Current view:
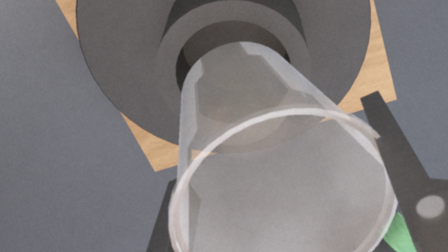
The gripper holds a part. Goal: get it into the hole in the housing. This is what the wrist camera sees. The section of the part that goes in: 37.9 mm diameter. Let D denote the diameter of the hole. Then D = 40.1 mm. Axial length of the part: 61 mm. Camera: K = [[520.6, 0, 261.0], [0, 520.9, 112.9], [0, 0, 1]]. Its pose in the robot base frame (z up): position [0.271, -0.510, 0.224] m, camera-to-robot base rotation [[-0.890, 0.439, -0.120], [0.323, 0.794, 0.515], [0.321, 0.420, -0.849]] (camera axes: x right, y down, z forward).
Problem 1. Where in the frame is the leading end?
[239, 96]
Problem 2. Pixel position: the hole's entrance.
[233, 74]
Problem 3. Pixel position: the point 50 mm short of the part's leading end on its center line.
[276, 185]
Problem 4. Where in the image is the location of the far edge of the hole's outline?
[233, 123]
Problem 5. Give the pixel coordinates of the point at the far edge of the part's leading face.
[239, 146]
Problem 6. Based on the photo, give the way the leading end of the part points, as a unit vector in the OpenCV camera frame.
[-0.22, -0.46, 0.86]
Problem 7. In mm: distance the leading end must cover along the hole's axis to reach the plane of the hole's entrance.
12.6 mm
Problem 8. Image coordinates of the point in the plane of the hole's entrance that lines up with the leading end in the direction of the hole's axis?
[239, 78]
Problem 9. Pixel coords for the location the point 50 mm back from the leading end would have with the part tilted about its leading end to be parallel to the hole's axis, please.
[239, 199]
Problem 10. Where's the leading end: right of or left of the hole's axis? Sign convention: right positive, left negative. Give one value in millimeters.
2.0
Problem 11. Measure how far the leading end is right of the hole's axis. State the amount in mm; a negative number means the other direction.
2.0
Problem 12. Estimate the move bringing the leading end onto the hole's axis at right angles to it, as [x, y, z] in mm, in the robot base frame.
[1.3, -2.0, -0.4]
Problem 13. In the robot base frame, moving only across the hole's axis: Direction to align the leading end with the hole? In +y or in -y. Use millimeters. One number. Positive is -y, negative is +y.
2.0
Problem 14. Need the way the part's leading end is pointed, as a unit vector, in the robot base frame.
[-0.11, 0.01, -0.99]
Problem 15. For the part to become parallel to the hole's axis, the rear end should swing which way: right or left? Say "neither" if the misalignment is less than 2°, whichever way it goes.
Left
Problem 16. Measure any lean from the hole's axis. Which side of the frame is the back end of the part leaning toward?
Right
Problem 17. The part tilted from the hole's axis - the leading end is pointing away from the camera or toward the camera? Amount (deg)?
Away, 4.6°
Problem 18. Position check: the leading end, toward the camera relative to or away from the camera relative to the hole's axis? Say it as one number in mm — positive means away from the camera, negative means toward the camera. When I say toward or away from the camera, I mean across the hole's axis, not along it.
1.4
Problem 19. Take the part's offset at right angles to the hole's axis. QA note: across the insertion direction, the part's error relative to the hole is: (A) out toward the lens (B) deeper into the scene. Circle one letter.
B
